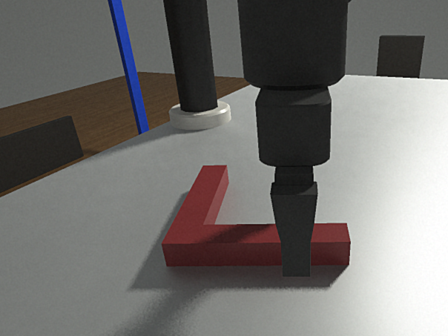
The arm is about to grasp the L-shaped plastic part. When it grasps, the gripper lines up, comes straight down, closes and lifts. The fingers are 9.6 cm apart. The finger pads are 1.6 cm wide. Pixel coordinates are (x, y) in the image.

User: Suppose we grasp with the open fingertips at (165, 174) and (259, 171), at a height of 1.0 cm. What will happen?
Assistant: It's held firmly, and lifts cleanly.
